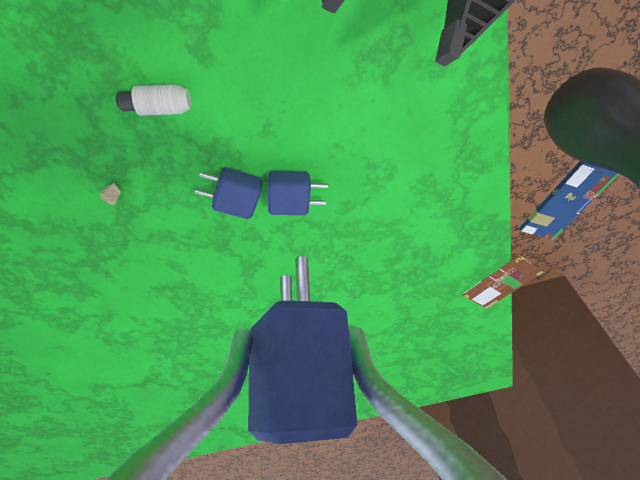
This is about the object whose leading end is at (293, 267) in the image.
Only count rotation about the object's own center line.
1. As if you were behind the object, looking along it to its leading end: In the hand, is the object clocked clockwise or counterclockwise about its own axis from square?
clockwise
